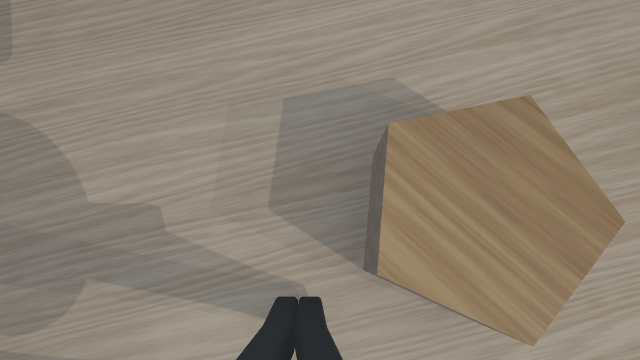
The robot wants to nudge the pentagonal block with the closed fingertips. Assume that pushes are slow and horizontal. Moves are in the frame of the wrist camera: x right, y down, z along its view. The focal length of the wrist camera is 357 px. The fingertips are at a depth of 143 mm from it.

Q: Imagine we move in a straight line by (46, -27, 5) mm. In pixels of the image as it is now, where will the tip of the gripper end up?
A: (408, 242)

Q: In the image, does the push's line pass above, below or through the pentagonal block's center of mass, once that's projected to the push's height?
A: Through it

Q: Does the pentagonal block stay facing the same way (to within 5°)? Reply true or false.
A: true

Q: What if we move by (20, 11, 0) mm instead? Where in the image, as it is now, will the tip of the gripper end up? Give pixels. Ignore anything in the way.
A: (348, 338)

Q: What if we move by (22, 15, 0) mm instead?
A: (353, 349)
